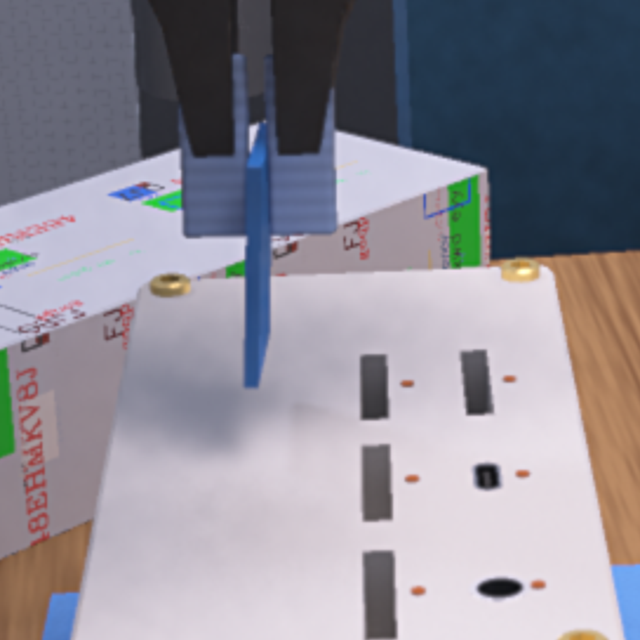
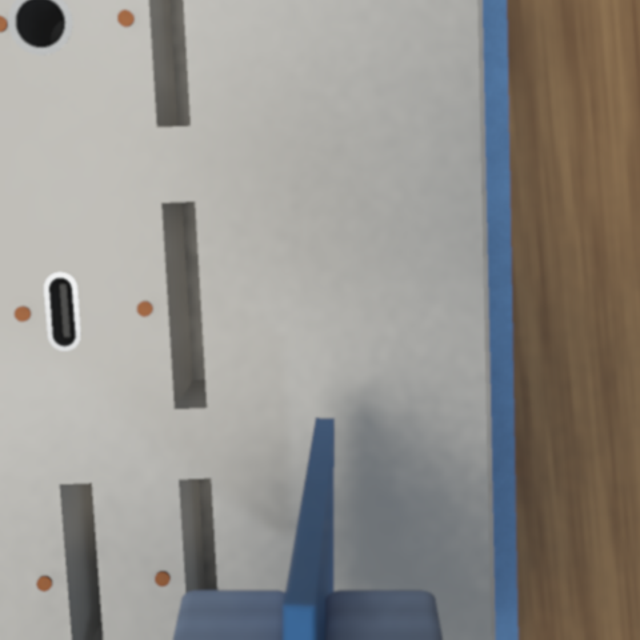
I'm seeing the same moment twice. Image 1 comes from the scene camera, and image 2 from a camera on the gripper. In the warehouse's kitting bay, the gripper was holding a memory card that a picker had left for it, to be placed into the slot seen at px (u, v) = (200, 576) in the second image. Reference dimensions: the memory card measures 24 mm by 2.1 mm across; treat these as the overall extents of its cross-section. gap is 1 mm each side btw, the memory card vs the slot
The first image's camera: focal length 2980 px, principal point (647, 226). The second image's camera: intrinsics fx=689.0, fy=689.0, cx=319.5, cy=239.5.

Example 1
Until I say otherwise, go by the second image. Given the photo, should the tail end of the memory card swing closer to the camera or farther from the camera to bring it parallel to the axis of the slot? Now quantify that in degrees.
3.2° closer

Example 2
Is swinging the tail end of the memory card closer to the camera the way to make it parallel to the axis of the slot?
yes

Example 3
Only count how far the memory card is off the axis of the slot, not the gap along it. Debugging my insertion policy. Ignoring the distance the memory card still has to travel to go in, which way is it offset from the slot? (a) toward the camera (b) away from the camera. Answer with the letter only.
a

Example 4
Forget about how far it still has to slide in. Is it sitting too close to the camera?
Yes

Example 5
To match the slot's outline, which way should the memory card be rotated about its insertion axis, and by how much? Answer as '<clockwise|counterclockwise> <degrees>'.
counterclockwise 2.4

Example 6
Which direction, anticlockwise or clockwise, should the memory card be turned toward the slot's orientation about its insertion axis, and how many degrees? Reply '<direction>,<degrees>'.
anticlockwise,2.4
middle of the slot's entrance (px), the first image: (374, 386)
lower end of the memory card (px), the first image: (257, 361)
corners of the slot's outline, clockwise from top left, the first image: (359, 355), (387, 353), (389, 419), (360, 420)
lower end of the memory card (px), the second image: (325, 518)
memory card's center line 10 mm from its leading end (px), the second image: (319, 571)
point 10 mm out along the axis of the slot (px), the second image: (185, 626)
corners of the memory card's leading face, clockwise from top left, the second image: (315, 416), (334, 417), (334, 615), (316, 614)
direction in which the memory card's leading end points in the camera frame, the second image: [0.06, -0.13, 0.99]
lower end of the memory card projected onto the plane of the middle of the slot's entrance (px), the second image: (324, 481)
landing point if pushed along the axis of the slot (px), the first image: (260, 422)

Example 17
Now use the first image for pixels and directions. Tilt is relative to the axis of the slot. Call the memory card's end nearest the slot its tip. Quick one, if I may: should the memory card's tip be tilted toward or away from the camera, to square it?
Away

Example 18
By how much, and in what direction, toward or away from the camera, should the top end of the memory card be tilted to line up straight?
2.4° toward the camera

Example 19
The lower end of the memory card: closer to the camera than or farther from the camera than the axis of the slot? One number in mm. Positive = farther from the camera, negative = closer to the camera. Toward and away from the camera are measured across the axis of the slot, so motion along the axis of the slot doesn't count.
-12

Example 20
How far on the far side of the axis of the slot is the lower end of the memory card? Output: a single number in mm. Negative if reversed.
-12
